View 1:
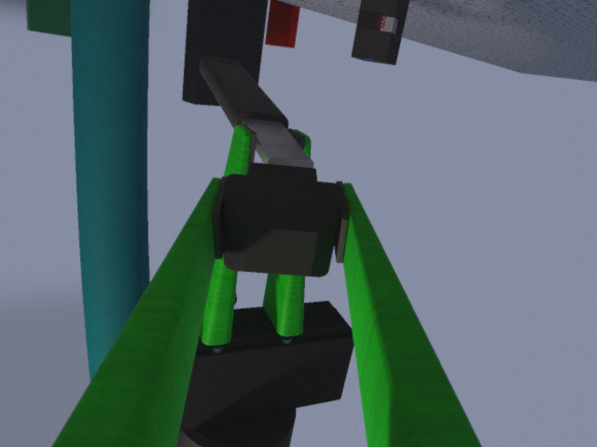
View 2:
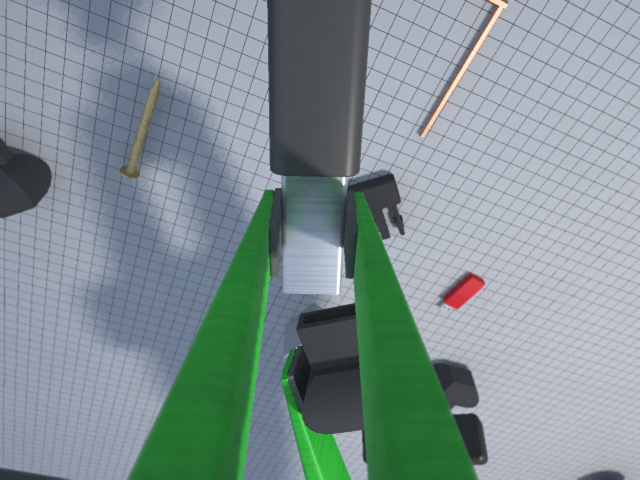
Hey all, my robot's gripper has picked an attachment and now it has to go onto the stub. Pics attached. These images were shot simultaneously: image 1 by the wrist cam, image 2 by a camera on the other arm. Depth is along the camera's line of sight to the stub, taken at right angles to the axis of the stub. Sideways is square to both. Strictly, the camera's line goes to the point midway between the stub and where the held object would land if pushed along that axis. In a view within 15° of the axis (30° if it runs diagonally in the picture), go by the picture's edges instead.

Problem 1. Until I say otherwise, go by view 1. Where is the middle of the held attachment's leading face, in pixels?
(282, 176)
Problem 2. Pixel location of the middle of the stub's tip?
(290, 165)
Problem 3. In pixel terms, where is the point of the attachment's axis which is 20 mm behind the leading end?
(281, 208)
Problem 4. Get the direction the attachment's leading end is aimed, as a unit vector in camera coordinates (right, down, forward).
[-0.01, -0.58, 0.82]
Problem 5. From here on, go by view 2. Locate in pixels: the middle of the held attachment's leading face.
(330, 314)
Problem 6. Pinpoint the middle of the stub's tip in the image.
(311, 289)
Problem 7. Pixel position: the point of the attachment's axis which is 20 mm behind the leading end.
(347, 364)
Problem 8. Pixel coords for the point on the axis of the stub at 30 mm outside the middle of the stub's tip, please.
(309, 364)
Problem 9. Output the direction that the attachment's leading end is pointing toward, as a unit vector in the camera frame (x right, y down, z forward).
[-0.29, -0.89, -0.36]
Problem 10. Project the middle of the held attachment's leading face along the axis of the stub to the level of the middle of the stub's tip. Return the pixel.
(331, 289)
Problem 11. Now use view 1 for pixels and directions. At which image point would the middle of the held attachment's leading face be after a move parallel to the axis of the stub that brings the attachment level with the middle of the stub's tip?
(274, 164)
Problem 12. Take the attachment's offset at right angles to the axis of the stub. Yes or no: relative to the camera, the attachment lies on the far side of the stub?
No
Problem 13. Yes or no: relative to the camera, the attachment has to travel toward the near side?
No
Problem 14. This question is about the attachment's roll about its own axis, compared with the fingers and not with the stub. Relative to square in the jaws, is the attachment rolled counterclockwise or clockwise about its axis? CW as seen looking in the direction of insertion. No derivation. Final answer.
Clockwise
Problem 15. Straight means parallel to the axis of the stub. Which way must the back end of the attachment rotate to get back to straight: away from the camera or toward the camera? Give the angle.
Away from the camera, 10°
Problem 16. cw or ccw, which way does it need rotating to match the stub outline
cw
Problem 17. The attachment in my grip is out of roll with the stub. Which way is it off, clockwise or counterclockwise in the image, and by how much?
Counterclockwise, by 8°.
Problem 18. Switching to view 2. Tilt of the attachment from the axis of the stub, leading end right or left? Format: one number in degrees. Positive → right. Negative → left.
-19
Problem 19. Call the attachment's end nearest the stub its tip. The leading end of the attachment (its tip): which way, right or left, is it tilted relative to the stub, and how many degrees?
Left, 19°
